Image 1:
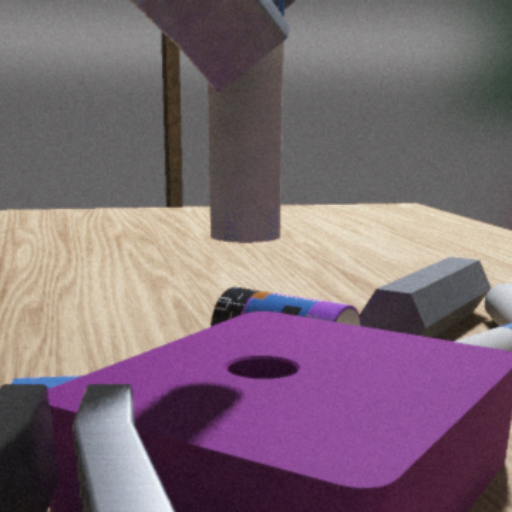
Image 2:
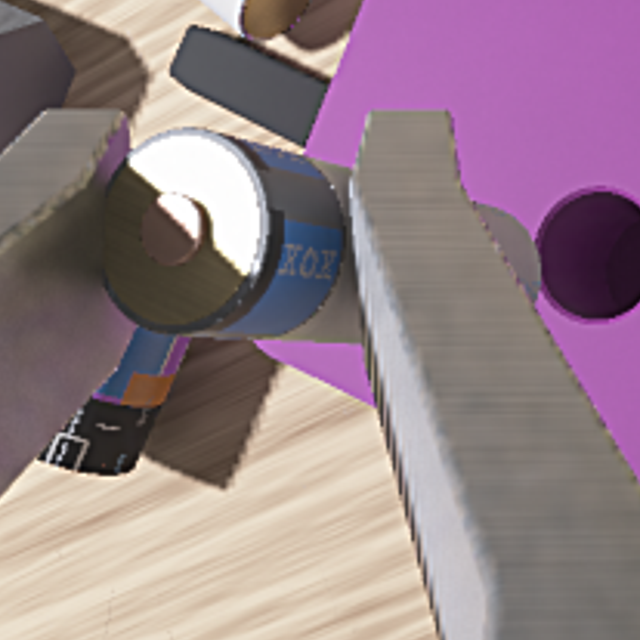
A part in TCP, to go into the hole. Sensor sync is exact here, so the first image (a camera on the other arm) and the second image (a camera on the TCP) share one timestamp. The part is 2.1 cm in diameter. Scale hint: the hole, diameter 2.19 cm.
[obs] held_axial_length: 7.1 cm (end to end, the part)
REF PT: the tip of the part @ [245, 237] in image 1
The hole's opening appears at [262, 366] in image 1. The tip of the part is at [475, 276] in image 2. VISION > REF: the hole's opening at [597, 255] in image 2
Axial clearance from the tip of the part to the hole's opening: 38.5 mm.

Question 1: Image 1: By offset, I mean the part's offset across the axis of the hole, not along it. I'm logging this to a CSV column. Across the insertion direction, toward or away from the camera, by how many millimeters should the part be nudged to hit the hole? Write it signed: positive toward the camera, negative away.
6
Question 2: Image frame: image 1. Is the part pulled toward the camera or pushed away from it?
pushed
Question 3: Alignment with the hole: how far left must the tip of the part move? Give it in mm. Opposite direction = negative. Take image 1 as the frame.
-6
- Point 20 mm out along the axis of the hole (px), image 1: [263, 303]
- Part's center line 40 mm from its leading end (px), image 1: [245, 92]
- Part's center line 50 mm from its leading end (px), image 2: [286, 247]
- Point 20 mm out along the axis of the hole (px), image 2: [553, 243]
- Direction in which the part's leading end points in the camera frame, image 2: [0.35, 0.12, 0.93]
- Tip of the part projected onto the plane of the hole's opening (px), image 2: [571, 294]
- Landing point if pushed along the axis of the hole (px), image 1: [244, 360]
